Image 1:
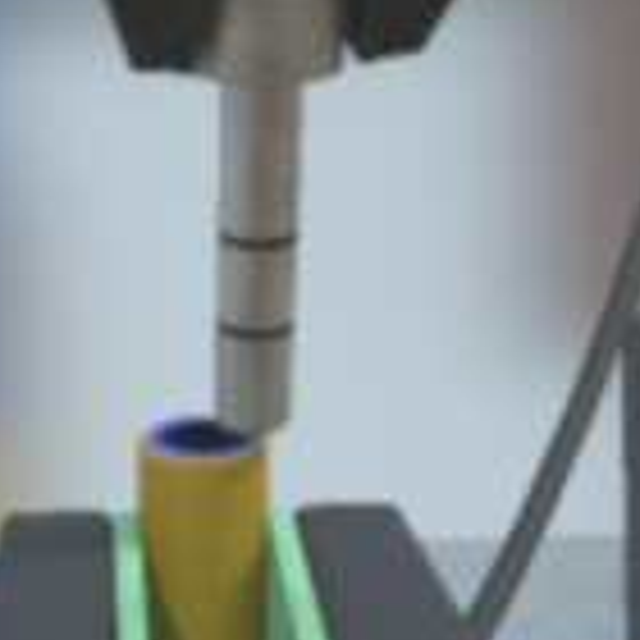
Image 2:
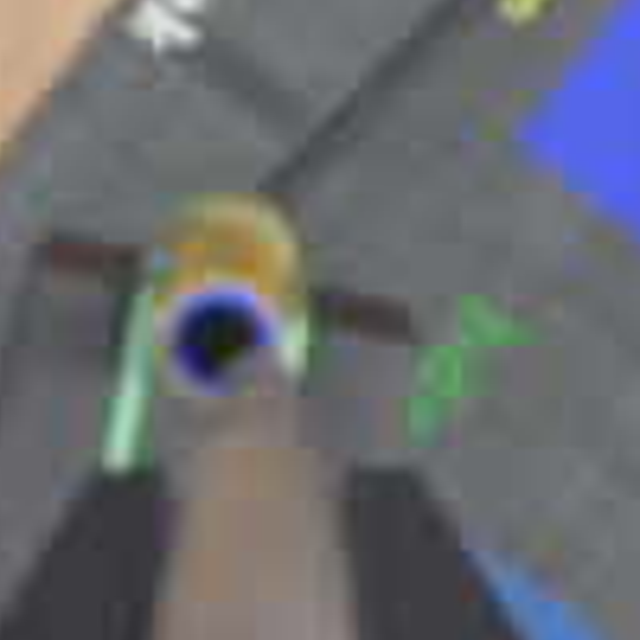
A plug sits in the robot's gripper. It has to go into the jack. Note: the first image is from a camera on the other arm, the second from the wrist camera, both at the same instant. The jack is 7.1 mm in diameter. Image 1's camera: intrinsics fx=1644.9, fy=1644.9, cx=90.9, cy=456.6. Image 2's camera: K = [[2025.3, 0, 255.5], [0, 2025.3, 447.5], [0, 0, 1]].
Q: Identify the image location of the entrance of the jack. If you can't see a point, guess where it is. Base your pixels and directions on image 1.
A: (202,436)
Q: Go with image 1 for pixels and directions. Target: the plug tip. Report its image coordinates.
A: (252,426)
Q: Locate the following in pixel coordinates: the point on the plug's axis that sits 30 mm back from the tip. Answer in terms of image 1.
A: (262,66)
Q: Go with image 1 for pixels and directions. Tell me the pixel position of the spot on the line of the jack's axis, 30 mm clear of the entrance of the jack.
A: (202,79)
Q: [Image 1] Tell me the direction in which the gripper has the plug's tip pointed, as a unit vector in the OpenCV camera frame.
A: [0.02, 0.89, 0.45]
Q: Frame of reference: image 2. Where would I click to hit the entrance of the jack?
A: (219,340)
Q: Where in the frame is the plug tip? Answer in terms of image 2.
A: (259,382)
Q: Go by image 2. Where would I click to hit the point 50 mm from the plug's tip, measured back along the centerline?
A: (254,624)
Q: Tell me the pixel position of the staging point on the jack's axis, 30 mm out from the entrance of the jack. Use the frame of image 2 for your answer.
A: (211,429)
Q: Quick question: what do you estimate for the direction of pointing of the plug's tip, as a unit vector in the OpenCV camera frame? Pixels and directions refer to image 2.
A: [0.01, -0.32, 0.95]
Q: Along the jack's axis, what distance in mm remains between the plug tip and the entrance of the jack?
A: 1.8 mm
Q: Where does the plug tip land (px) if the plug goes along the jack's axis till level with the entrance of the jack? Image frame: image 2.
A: (259,377)
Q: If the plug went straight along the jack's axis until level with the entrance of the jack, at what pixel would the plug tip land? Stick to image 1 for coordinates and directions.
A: (252,446)
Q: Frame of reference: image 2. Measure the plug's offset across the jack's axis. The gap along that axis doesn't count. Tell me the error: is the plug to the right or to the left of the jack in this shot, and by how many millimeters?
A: To the right, 3.4 millimeters
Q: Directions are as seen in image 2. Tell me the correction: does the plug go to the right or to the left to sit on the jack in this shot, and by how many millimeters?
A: To the left, 3.4 millimeters
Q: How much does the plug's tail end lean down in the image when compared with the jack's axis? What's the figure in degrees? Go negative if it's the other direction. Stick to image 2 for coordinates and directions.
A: 4.0
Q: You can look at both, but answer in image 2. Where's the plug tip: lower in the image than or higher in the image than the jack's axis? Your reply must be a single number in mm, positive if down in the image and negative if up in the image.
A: 3.2
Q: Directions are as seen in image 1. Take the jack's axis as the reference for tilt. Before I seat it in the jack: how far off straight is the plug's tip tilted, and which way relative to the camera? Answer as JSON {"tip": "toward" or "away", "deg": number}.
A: {"tip": "away", "deg": 4.0}
